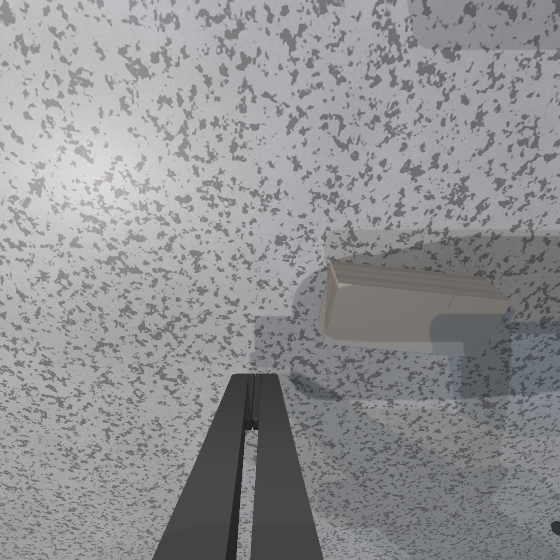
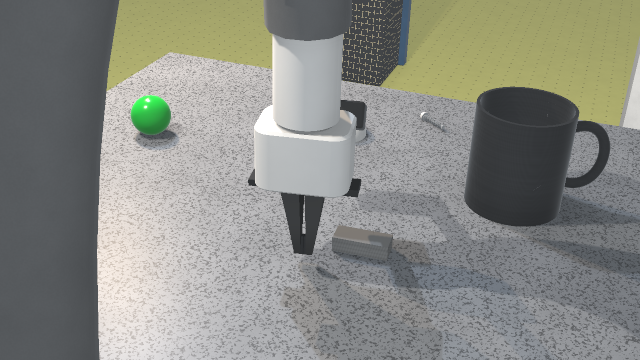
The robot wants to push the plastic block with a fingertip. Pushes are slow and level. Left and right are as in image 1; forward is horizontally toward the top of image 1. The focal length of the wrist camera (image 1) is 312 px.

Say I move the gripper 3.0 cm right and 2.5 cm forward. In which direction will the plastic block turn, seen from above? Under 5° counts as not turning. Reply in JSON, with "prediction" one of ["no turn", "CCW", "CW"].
{"prediction": "CW"}
